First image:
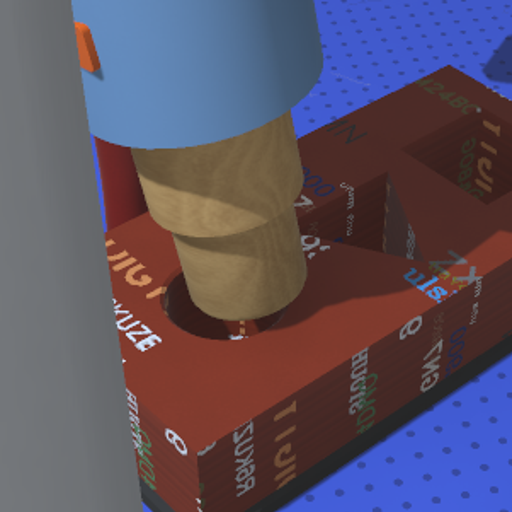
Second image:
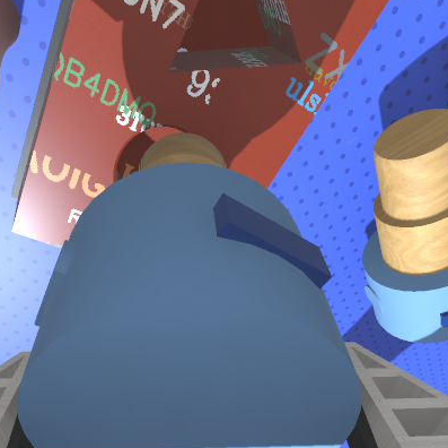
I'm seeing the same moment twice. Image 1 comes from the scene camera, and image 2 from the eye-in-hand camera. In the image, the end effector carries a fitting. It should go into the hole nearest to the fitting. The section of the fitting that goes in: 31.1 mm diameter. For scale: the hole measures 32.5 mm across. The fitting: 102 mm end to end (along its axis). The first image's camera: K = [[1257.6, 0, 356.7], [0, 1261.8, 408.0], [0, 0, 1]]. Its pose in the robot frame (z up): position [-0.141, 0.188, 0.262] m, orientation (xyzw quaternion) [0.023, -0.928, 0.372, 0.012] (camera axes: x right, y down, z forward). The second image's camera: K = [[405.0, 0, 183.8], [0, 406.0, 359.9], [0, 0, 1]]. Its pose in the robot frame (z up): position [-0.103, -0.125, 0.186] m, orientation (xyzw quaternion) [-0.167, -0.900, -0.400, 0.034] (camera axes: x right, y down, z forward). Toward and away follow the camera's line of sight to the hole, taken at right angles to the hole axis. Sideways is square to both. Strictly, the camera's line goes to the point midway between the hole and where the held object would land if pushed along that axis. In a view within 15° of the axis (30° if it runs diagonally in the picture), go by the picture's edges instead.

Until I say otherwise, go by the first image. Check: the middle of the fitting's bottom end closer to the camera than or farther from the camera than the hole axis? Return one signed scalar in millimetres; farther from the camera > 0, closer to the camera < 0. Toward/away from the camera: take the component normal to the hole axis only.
-2

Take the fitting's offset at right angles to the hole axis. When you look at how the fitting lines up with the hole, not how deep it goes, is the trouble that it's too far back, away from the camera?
No

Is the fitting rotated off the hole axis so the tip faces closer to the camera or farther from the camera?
Closer

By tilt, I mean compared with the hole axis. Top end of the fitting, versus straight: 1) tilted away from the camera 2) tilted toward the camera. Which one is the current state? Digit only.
1

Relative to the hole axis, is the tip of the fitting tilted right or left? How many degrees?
10 degrees right

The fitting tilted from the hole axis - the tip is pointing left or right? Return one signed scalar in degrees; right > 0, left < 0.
10
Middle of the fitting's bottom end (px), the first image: (249, 283)
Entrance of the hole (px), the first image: (225, 295)
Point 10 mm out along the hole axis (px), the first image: (224, 265)
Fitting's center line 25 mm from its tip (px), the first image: (229, 204)
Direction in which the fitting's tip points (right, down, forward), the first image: [0.14, 0.71, 0.69]
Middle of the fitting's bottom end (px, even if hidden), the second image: (182, 179)
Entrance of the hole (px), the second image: (162, 178)
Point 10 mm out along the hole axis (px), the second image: (166, 190)
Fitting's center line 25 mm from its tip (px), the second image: (183, 215)
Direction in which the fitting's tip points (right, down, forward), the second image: [-0.01, -0.73, 0.68]
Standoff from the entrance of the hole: 5 mm
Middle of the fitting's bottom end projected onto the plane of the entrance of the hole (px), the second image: (179, 173)
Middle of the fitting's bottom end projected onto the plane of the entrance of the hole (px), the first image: (249, 298)
